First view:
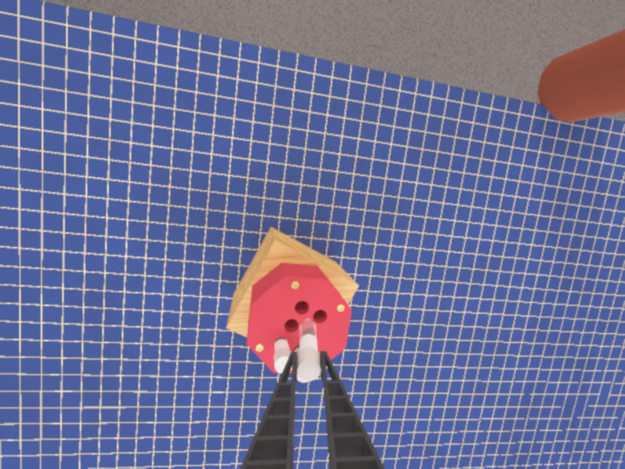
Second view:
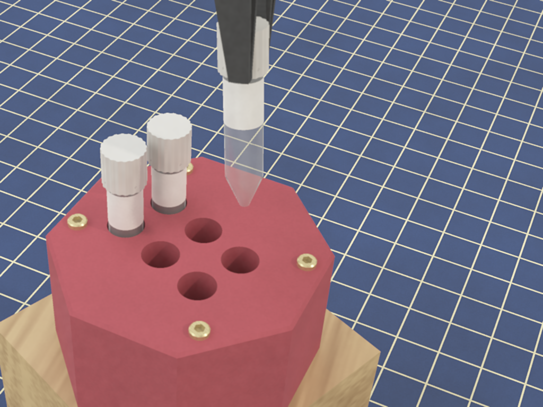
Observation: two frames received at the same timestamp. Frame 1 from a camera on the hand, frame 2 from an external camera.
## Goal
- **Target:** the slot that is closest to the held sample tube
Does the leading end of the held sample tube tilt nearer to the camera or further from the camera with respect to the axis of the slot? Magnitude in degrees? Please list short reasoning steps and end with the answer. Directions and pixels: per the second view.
If it were straight, the held sample tube would be seen about 49° from end-on
It's seen about 59° from end-on
Its tail end leans 59 - 49 = 10° further from the camera, so its leading end points nearer to the camera
=> nearer, 10°

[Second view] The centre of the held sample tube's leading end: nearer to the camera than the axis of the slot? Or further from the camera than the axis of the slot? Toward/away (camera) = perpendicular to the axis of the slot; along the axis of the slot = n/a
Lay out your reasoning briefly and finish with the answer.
The second view: leading end at [244, 204], slot at [240, 259]
The first view: leading end at [307, 319], slot at [301, 307]
Let g be the gap along the axis, d the offset away from the second view's camera, and s the offset to the right in the second view
s ≈ 0.0 mm
In the second view it looks 14.4 mm out along the axis: 0.72 g + 0.7 d = 14.4
In the first view it looks 1.1 mm across the axis (right is positive): -1.0 d + 0.06 s = 1.1
Solving: g = 21.1 mm, d = -1.1 mm
=> nearer
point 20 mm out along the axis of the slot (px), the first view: [306, 319]
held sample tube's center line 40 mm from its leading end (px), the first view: [308, 359]
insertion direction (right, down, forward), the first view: [-0.17, -0.16, 0.97]
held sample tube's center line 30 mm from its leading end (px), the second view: [243, 99]
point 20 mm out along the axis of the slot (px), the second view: [244, 205]
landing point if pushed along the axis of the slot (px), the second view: [240, 262]
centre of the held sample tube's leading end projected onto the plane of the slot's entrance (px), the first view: [303, 307]

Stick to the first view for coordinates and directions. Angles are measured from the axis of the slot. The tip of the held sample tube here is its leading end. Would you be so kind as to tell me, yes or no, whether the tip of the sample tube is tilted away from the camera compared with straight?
No

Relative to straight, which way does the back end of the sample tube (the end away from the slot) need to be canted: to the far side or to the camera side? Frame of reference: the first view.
Camera side

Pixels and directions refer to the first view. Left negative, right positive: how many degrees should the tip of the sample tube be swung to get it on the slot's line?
-10°
